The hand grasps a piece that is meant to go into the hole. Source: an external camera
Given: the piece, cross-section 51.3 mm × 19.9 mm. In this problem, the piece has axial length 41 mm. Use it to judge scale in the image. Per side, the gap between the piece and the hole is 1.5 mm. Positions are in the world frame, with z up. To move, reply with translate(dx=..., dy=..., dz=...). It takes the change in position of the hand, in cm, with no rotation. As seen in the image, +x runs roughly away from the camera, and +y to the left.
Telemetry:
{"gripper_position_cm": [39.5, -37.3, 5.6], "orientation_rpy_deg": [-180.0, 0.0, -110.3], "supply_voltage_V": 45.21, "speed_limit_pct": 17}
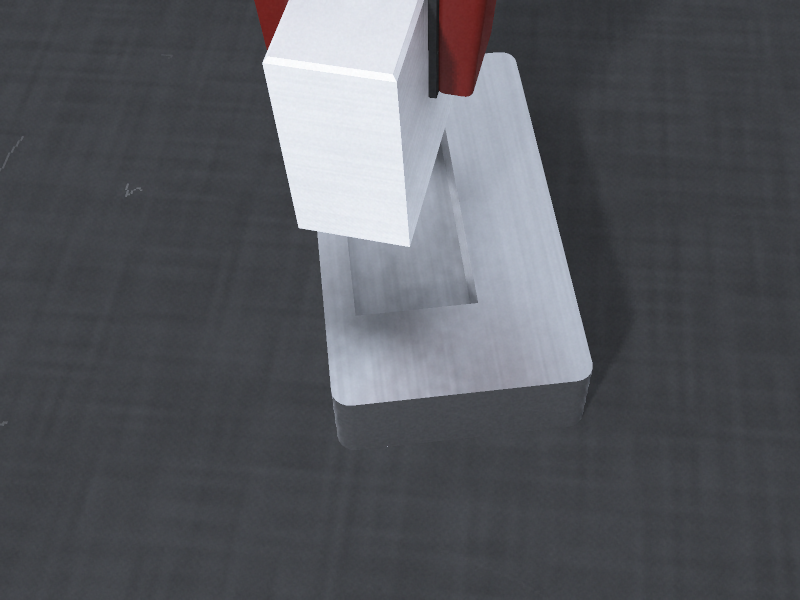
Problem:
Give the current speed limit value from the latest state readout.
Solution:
17%

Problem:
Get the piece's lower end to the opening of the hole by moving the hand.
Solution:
translate(dx=0.0, dy=-0.1, dz=-2.0)
